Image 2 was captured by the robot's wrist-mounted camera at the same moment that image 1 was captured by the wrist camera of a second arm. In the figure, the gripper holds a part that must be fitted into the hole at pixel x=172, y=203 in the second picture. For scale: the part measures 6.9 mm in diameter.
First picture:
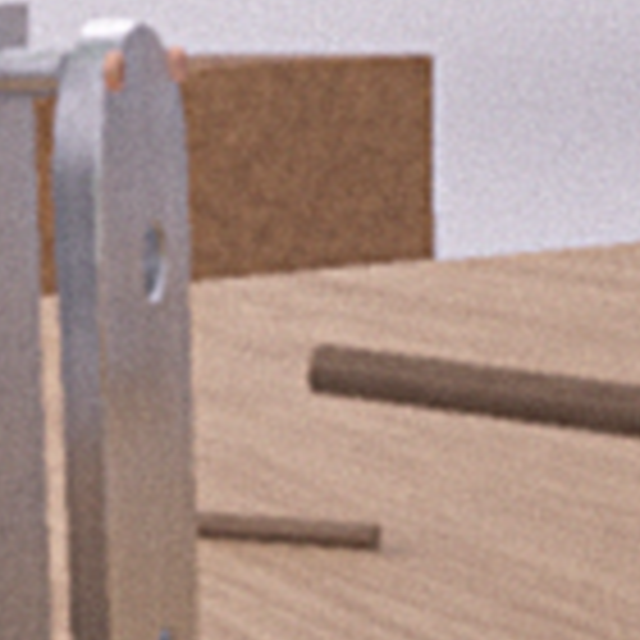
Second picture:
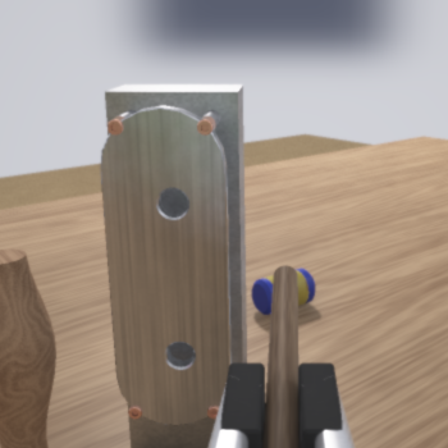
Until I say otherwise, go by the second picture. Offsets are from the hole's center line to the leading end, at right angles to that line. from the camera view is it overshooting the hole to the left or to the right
to the right
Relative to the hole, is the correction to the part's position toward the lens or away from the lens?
Toward the lens
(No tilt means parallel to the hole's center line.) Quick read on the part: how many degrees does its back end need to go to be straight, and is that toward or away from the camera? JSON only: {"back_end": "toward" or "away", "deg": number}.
{"back_end": "toward", "deg": 6.8}
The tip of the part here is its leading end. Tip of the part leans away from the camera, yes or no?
No
